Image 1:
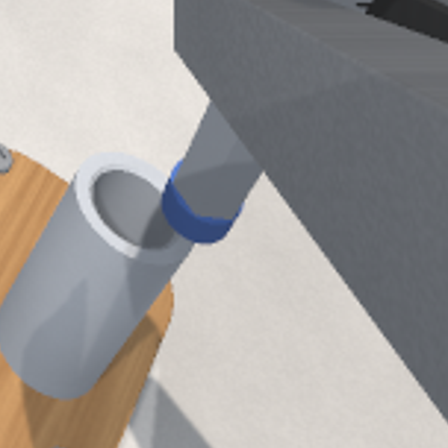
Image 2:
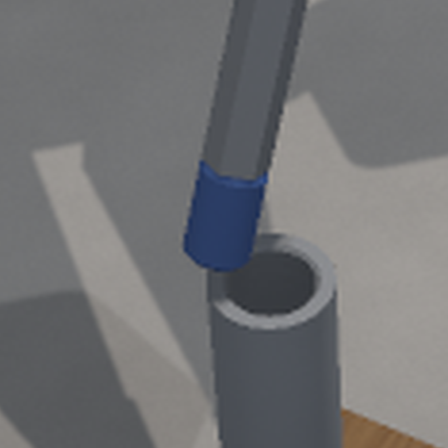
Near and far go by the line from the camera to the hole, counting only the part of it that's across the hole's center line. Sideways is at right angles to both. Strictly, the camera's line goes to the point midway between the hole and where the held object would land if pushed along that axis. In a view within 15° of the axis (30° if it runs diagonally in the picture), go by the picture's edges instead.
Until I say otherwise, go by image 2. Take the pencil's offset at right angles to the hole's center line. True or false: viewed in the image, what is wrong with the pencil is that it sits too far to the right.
False

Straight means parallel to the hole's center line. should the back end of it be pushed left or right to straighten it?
left

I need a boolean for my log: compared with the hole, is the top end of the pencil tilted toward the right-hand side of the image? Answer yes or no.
yes

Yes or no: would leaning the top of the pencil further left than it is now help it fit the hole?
yes

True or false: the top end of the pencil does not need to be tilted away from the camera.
True

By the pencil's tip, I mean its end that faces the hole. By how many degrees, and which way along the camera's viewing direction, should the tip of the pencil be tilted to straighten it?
15° away from the camera

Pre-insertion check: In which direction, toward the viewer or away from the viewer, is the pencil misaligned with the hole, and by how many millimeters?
Away from the viewer, 1 mm

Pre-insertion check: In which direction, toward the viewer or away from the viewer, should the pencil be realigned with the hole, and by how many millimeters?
Toward the viewer, 1 mm
